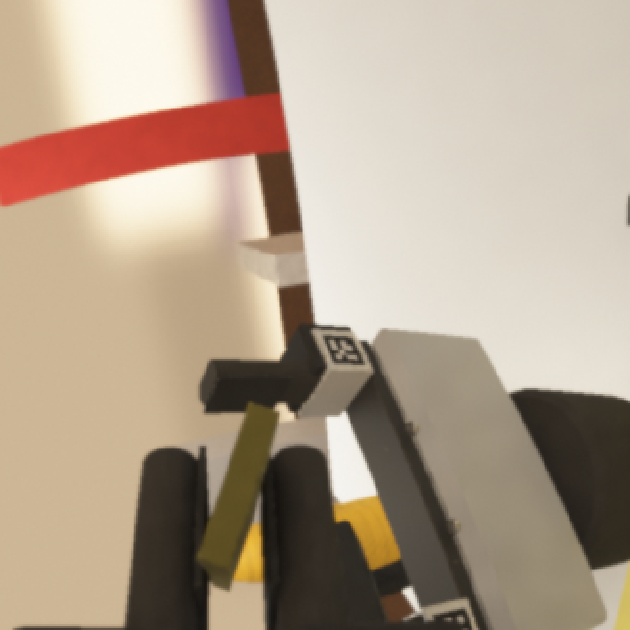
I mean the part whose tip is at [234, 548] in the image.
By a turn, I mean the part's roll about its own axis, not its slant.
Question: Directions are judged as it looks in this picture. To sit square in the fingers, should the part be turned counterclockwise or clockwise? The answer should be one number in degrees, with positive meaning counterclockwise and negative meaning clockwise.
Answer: 19
